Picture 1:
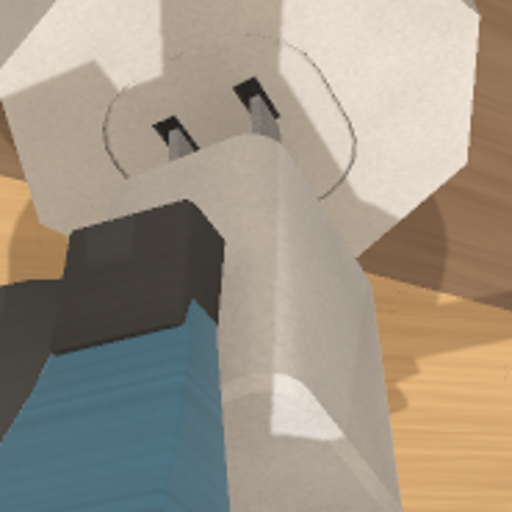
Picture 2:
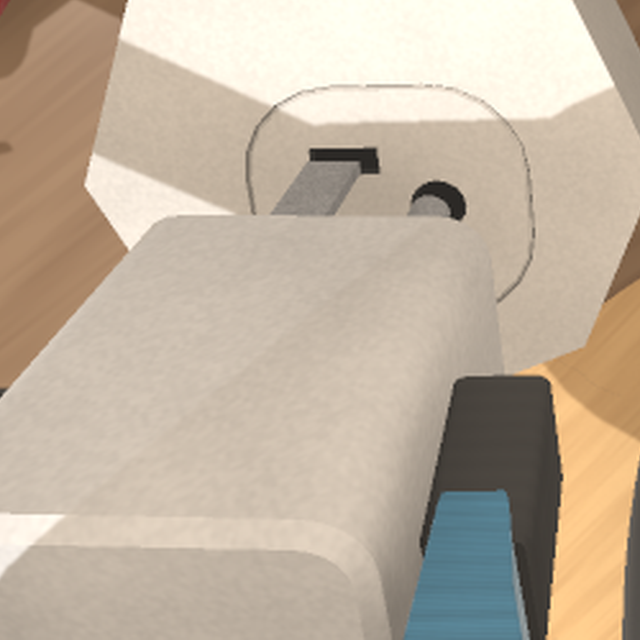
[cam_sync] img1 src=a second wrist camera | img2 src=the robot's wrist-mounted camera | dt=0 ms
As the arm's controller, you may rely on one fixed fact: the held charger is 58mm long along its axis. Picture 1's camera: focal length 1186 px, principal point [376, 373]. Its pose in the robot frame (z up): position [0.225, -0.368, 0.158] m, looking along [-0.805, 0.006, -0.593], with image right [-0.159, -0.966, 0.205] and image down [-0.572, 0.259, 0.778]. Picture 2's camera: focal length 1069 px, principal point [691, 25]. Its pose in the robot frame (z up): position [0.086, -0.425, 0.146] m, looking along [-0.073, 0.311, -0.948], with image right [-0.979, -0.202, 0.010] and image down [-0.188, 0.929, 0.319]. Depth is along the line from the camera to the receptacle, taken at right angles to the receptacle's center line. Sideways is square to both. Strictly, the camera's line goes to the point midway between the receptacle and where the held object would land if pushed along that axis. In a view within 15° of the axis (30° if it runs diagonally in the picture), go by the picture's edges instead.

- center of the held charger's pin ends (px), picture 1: [241, 152]
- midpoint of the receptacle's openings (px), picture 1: [234, 144]
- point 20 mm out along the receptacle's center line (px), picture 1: [253, 242]
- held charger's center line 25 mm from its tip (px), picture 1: [247, 279]
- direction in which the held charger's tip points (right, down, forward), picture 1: [-0.10, -0.78, 0.62]
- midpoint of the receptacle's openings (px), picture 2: [391, 206]
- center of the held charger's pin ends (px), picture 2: [384, 209]
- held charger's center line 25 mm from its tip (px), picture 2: [309, 347]
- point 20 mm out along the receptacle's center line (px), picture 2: [344, 296]
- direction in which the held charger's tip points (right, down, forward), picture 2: [0.04, -0.40, 0.91]
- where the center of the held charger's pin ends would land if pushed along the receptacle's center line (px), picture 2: [389, 200]
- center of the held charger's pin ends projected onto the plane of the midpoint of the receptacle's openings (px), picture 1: [238, 141]
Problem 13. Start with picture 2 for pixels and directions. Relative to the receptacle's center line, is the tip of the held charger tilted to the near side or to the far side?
near side
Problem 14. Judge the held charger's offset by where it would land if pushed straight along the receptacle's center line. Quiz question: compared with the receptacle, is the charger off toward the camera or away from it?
Toward it
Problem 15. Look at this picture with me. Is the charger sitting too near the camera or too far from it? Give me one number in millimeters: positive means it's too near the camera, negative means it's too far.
+0.7 mm
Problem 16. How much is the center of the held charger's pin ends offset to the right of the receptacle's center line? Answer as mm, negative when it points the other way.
-0.6
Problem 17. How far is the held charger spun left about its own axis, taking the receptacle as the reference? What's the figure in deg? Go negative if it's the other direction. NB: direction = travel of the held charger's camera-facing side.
0
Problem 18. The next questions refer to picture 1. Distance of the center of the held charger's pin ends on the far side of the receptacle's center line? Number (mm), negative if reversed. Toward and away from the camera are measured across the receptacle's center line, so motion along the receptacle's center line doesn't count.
-0.4
